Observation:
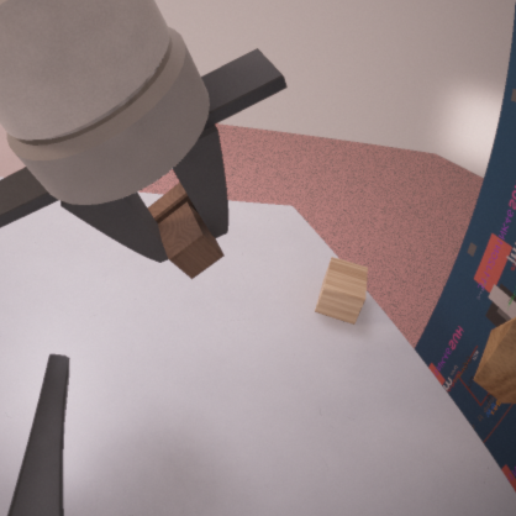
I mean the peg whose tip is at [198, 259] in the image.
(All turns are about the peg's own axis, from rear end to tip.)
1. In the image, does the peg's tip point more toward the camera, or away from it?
toward

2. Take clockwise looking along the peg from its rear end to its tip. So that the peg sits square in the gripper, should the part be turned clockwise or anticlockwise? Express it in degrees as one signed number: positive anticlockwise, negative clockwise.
12.5
